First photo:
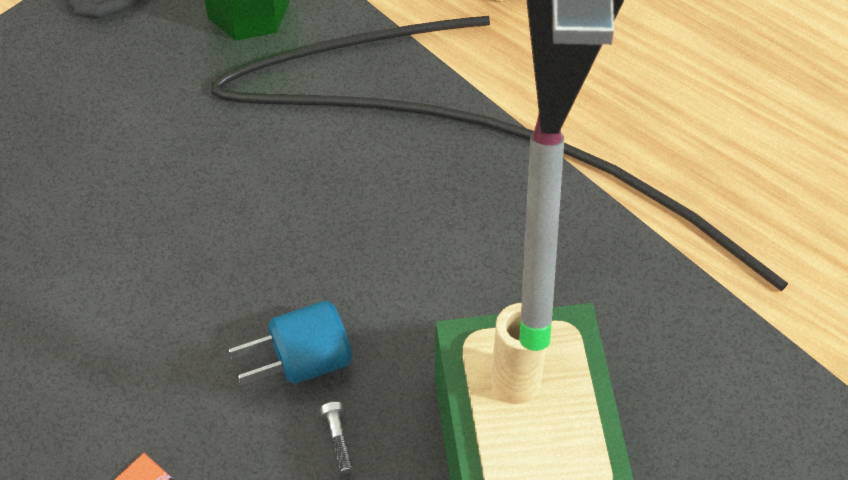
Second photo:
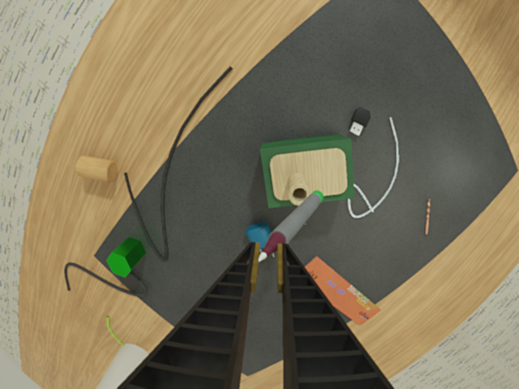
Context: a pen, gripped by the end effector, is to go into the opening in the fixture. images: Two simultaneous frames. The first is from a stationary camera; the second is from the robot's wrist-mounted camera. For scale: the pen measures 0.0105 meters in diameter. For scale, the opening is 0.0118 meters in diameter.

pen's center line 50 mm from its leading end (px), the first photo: [542, 222]
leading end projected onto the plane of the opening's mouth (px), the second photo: [315, 191]
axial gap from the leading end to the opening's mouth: 11.6 mm
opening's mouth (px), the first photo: [522, 325]
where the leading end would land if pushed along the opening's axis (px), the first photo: [532, 359]

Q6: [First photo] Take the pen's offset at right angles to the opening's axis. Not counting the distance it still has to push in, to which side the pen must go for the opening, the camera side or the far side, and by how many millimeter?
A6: To the far side, 12.8 mm.
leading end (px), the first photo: [534, 343]
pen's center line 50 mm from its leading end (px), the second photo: [297, 218]
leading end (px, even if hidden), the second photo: [317, 196]

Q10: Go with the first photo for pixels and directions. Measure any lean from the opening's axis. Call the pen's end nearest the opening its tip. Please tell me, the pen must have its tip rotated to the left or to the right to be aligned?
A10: To the left.
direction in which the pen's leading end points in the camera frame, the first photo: [-0.01, 0.81, 0.58]

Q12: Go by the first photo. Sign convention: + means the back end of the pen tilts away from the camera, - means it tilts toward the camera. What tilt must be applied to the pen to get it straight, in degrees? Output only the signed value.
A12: -22

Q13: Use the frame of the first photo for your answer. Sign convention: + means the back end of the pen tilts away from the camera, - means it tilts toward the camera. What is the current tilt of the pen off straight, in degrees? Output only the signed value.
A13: +22
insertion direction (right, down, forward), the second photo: [0.08, -0.30, 0.95]
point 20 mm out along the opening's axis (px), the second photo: [301, 202]
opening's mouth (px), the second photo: [299, 195]
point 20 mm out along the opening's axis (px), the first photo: [526, 296]
